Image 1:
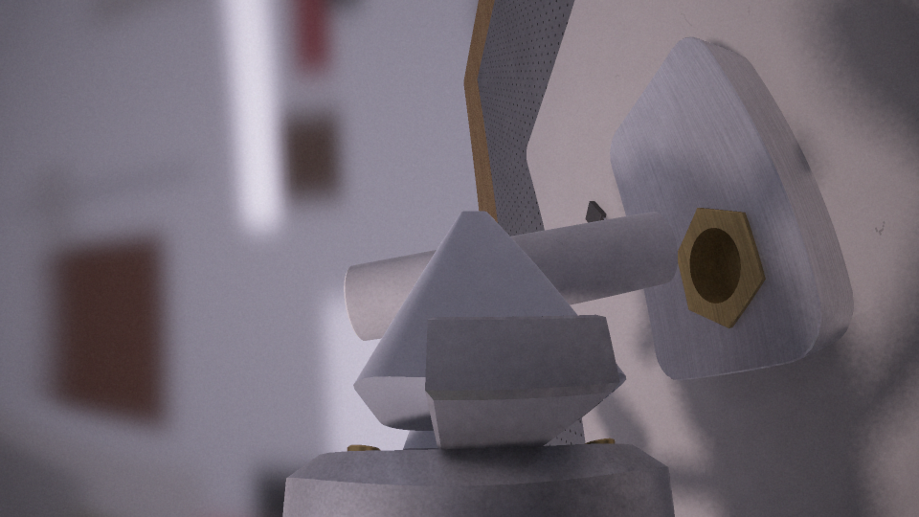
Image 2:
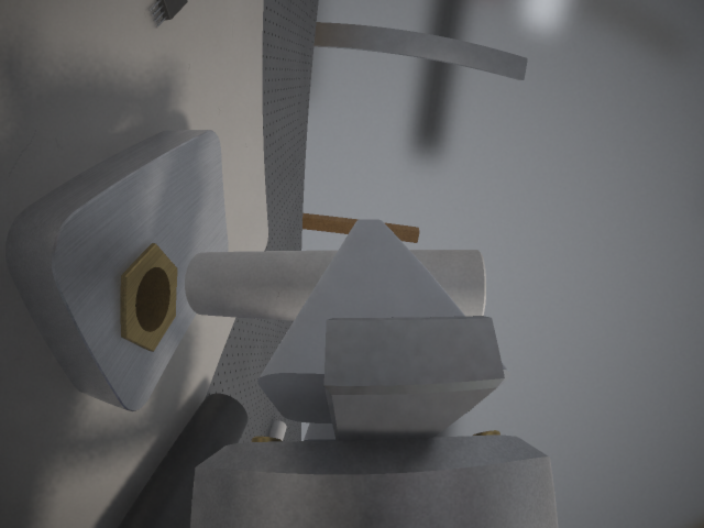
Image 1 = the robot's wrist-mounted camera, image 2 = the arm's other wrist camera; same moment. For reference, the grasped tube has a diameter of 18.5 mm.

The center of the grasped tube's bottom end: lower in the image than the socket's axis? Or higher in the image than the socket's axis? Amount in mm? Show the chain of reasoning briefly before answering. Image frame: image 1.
Tip at (658, 247), socket at (713, 265)
Gap along the axis ≈ 14.9 mm
Pushed straight in, it lands at (698, 246)
Its miss has a component of 20.3 px up in the image
Scale that way ≈ 3.75 px/mm
Offset = 20.3 / 3.75 = 5.4 mm
Answer: Higher, 5.4 mm
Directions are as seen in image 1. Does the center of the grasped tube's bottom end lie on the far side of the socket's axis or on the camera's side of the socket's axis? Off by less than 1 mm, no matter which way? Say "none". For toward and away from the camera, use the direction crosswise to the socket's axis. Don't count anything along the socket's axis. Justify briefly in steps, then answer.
Image 1: tip at (658, 247), socket at (713, 265)
Image 2: tip at (203, 283), socket at (154, 299)
Let g be the gap along the axis, d the offset away from image 1's camera, and s the offset downward in image 1
s ≈ -5.4 mm
In image 1 it looks 14.1 mm out along the axis: 0.69 g + 0.73 d + 0.03 s = 14.1
In image 2 it looks 13.9 mm out along the axis: 0.84 g - 0.24 d - 0.48 s = 13.9
Solving: g = 15.0 mm, d = 5.4 mm
Answer: Far side
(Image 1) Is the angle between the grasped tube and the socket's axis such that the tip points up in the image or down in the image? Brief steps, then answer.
Tip at (658, 247)
50 mm back along its center line: (465, 284)
If it were straight, that would be at (464, 255)
The difference has a component of 29.3 px down in the image
At about 4.51 px/mm, that's 29.3 / 4.51 = 6.5 mm
Its back end leans asin(6.5 / 50) = 7° that way, so its tip points up in the image
Answer: Up
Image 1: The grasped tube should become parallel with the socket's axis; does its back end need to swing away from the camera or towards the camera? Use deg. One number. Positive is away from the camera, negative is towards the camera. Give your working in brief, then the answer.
If it were straight, the grasped tube would be seen about 52° from end-on
It's seen about 61° from end-on
Its back end leans 61 - 52 = 9° away from the camera, so its tip points towards the camera
Answer: -9
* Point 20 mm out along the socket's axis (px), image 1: (657, 270)
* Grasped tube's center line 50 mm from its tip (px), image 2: (373, 286)
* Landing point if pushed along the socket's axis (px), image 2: (162, 276)
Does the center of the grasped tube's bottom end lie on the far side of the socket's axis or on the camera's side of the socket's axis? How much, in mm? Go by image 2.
Far side, 2.7 mm
